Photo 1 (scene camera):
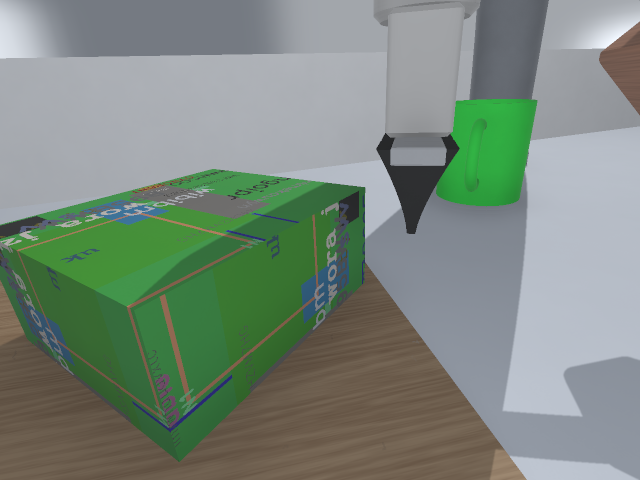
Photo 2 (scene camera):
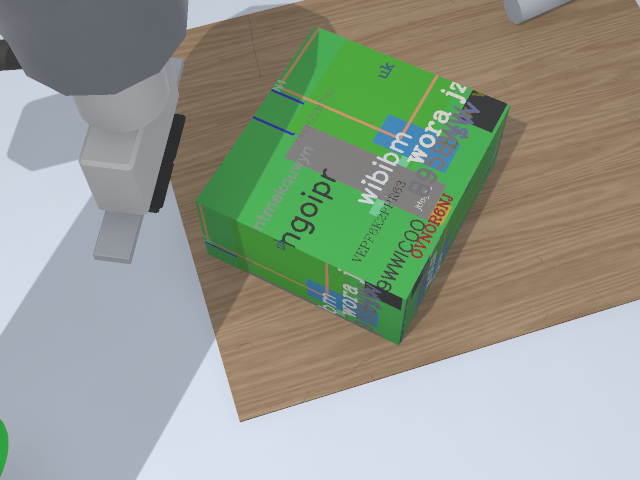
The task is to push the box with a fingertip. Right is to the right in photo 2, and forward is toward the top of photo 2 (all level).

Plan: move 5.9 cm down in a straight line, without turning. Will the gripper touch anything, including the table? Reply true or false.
true
